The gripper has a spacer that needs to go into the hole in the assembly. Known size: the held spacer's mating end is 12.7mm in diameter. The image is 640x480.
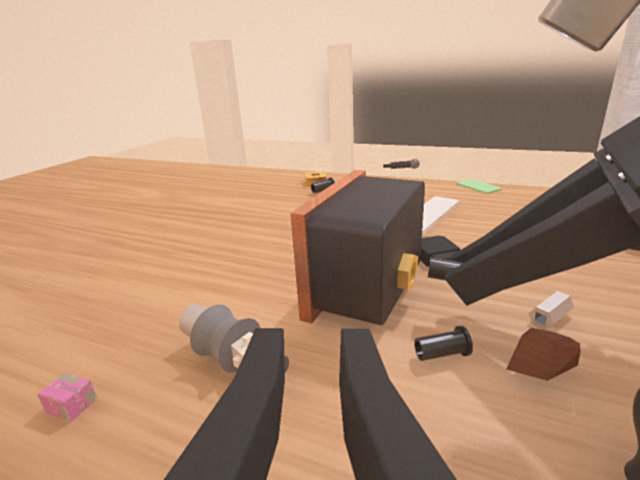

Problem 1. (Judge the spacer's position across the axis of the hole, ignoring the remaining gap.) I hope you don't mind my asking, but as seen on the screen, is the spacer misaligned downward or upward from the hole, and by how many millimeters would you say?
Upward, 5 mm
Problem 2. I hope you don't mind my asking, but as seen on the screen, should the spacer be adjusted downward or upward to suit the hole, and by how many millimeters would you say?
Downward, 5 mm
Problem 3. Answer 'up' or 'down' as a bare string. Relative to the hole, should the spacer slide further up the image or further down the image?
down
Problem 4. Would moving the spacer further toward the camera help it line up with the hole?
No
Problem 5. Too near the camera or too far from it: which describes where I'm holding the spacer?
Too near the camera.
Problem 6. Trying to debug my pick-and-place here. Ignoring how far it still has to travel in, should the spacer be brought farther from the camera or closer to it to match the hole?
Farther
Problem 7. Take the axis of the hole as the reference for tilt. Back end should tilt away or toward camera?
toward
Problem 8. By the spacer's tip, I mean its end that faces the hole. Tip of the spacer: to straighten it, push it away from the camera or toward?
Away
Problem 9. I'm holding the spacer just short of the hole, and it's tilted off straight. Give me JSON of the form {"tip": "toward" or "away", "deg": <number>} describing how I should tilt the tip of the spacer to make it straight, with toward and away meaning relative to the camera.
{"tip": "away", "deg": 11.1}
